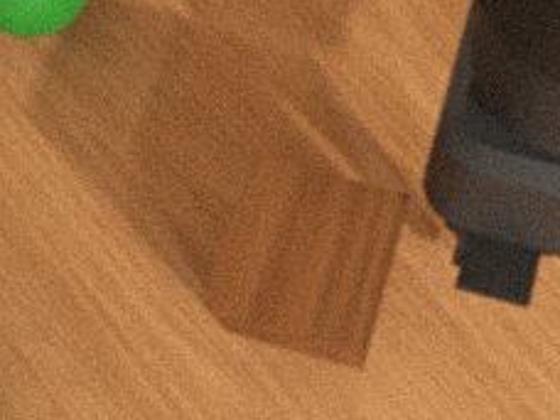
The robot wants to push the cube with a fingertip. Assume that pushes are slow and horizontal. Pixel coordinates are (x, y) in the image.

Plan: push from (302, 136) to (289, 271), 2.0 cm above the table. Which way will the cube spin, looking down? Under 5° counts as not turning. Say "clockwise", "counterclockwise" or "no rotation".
counterclockwise
